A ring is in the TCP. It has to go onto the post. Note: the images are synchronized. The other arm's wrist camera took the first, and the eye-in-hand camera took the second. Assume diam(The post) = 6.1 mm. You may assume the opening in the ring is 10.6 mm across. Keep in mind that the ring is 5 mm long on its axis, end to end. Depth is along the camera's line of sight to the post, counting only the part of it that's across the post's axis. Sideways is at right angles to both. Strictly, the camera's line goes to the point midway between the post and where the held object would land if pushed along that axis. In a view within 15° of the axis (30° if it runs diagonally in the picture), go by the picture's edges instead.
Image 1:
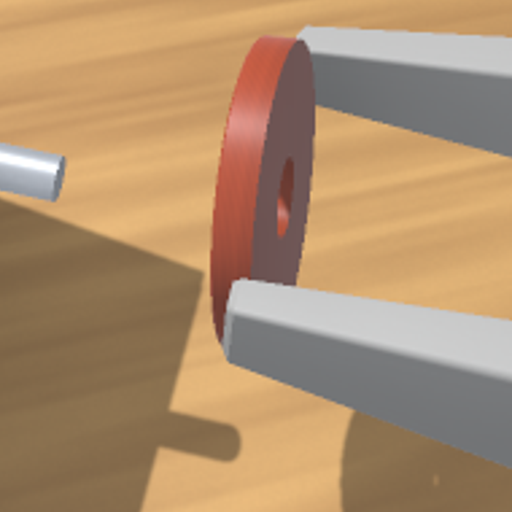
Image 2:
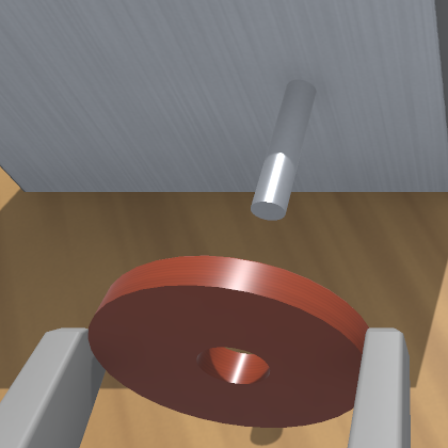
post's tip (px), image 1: [59, 179]
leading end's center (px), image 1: [247, 192]
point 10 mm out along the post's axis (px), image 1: [133, 194]
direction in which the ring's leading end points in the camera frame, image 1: [-0.96, -0.09, 0.27]
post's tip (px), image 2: [268, 211]
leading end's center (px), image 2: [244, 336]
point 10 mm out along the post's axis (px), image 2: [254, 260]
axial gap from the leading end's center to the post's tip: 24 mm
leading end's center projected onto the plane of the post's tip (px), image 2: [279, 204]
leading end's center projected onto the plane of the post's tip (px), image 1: [64, 153]
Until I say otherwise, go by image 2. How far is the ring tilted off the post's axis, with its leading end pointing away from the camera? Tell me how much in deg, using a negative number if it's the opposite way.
+7
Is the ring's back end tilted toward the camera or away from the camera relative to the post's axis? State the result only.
toward
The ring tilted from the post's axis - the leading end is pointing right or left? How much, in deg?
right, 4°
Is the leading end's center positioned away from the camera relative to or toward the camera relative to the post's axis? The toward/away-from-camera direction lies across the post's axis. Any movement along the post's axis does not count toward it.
toward
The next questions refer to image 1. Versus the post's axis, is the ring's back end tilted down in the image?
no
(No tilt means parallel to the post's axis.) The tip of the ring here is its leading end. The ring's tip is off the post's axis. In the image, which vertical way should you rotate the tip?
Up
